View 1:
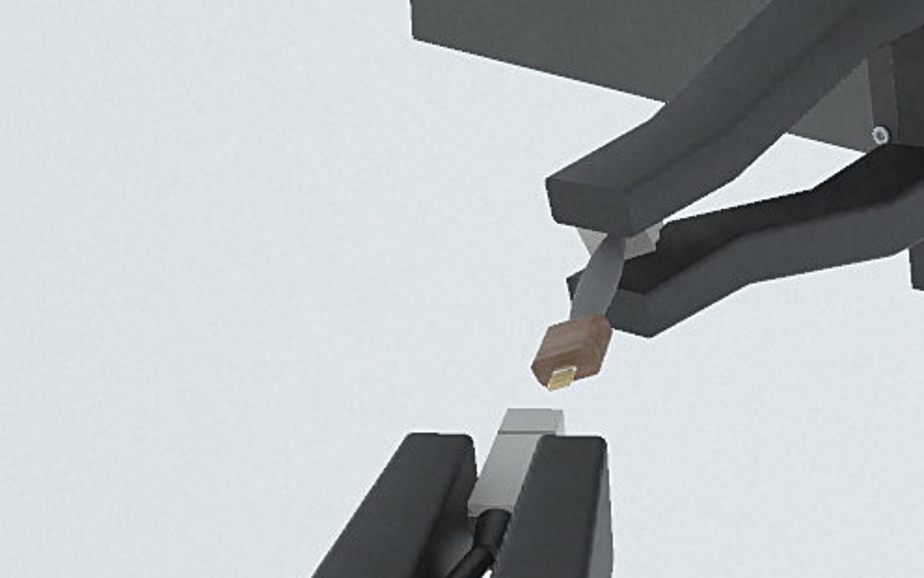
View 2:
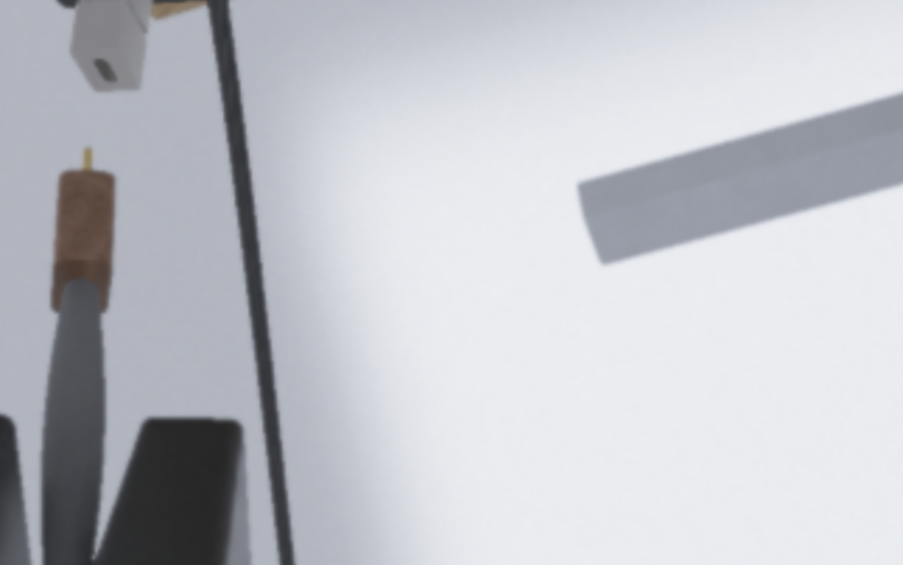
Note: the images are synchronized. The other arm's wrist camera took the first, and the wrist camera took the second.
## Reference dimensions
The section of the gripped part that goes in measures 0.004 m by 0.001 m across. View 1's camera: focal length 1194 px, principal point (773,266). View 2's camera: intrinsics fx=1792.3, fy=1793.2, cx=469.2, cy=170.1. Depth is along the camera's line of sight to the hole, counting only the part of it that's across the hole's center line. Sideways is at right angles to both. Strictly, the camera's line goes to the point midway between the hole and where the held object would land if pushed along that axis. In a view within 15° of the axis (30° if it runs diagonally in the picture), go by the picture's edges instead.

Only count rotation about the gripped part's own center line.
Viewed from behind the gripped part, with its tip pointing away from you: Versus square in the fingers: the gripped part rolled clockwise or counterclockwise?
clockwise
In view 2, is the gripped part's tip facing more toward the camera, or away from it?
away
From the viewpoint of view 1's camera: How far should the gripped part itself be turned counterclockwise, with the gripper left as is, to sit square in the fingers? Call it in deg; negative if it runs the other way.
-13.6
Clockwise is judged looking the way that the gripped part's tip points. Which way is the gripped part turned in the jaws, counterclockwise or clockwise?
clockwise
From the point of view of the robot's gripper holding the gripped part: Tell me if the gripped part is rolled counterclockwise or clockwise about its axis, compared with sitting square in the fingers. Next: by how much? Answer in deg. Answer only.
13.6° clockwise
